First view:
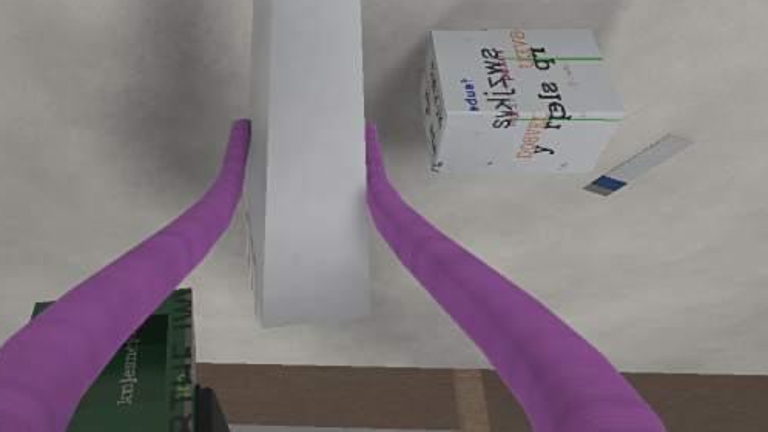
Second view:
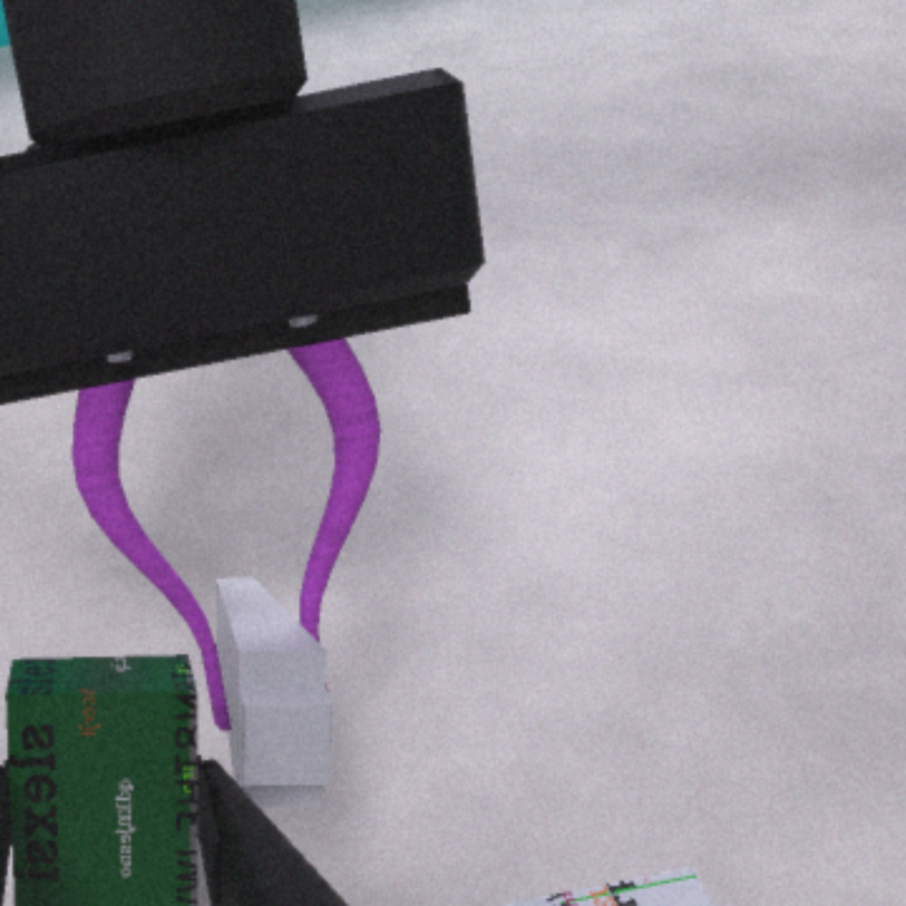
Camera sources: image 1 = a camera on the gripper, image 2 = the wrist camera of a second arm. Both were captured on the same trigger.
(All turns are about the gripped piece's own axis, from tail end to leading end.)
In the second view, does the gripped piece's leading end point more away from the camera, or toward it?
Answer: Toward
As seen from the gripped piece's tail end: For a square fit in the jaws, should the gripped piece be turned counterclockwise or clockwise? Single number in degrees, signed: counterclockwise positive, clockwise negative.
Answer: -10
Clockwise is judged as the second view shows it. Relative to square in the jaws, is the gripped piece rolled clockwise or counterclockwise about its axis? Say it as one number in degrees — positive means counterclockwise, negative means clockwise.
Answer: -10
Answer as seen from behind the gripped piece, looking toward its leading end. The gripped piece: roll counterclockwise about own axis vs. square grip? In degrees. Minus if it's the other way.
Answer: 10
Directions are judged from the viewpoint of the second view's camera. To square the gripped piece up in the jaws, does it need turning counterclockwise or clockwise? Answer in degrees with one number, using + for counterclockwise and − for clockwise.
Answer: 10
